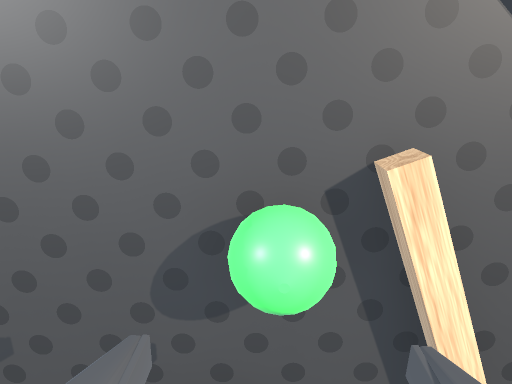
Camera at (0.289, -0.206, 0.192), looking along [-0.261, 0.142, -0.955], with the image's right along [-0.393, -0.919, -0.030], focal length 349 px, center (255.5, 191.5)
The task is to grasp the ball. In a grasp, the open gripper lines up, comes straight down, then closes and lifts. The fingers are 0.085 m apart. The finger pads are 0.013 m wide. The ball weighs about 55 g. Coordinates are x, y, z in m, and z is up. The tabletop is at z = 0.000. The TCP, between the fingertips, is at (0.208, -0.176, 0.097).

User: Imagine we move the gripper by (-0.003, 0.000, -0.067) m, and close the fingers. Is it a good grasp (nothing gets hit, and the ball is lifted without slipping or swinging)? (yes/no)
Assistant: yes

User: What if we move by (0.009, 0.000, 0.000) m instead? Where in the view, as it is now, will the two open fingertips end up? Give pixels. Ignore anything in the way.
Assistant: (138, 329) and (399, 338)
